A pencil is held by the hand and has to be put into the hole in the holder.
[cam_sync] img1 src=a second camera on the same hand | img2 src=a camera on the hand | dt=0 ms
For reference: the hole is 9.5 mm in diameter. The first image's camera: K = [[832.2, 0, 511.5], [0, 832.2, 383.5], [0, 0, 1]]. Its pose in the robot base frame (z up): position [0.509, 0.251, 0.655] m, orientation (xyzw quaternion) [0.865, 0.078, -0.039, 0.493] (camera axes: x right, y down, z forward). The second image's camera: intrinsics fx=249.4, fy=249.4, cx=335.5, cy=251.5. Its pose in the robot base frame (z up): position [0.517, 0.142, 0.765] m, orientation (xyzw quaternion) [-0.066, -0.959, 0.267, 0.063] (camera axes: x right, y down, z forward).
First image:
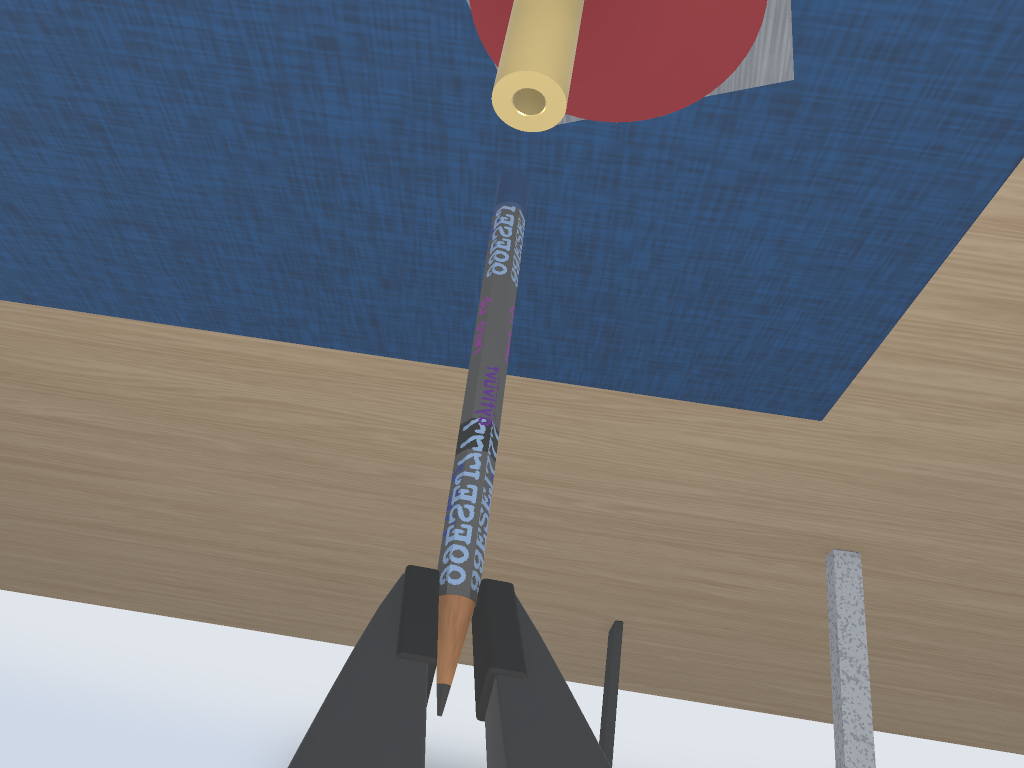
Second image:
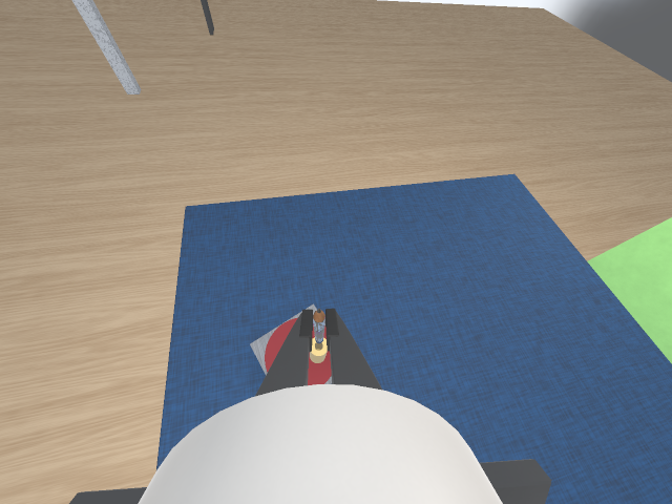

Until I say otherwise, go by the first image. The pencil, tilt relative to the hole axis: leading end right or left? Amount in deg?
left, 2°
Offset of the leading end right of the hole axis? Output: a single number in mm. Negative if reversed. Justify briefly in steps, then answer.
Leading end at (514, 181), hole at (529, 102)
Gap along the axis ≈ 30.2 mm
Pushed straight in, it lands at (529, 104)
Its miss has a component of 0.9 px right
Scale that way ≈ 3.5 px/mm
Offset = 0.9 / 3.5 = 0.3 mm
Answer: 0.3
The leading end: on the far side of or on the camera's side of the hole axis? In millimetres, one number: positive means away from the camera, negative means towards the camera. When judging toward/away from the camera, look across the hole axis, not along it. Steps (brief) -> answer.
Leading end at (514, 181), hole at (529, 102)
Gap along the axis ≈ 30.2 mm
Pushed straight in, it lands at (529, 104)
Its miss has a component of 2.2 px away from the camera
Scale that way ≈ 2.79 px/mm
Offset = 2.2 / 2.79 = 0.8 mm
Answer: 0.8
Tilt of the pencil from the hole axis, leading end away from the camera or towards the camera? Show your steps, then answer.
Leading end at (514, 181)
50 mm back along its center line: (494, 323)
If it were straight, that would be at (483, 333)
The difference has a component of 11.1 px towards the camera
At about 2.39 px/mm, that's 11.1 / 2.39 = 4.6 mm
Its rear end leans asin(4.6 / 50) = 5° that way, so its leading end points away from the camera
Answer: away
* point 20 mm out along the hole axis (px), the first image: (519, 152)
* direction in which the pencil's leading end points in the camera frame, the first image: [0.09, -0.81, 0.59]
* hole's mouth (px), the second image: (318, 345)
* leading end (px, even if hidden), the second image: (319, 339)
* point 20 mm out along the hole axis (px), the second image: (319, 342)
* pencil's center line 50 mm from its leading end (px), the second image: (319, 332)
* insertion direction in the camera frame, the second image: [-0.09, 0.52, 0.85]
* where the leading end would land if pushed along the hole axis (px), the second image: (318, 345)
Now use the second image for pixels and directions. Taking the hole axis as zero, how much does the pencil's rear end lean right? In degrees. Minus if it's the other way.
-2
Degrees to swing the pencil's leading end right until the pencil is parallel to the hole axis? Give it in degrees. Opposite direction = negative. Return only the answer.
-2
